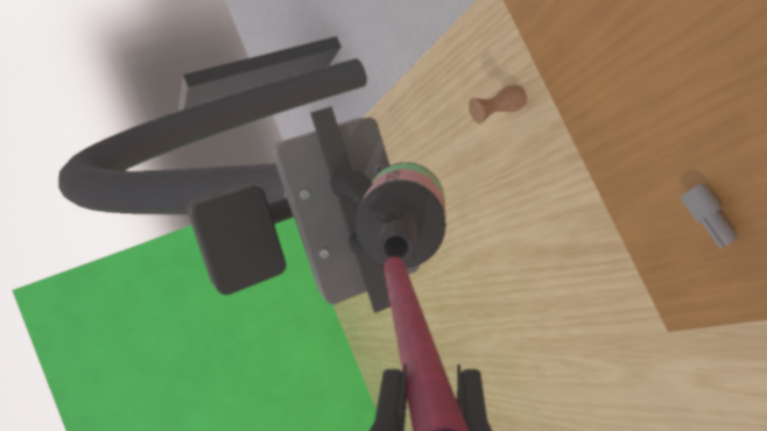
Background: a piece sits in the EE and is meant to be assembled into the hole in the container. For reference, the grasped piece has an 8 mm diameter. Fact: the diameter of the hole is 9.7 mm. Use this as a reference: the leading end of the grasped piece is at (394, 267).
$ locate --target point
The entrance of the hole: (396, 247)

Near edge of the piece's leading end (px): (396, 256)
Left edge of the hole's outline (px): (384, 245)
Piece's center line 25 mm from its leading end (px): (397, 278)
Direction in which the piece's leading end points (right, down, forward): [-0.15, 0.00, 0.99]
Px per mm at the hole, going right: 2.5
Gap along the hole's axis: 12.5 mm
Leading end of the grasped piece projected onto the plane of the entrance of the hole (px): (396, 257)
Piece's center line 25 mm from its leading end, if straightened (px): (389, 289)

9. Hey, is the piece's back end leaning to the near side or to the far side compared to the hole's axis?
Near side

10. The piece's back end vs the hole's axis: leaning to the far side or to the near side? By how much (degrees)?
Near side, 10°

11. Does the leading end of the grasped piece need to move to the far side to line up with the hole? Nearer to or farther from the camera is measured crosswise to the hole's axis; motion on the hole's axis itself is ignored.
No

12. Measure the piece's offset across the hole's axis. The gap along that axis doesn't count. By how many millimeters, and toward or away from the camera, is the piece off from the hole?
3.9 mm away from the camera.
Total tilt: 11°
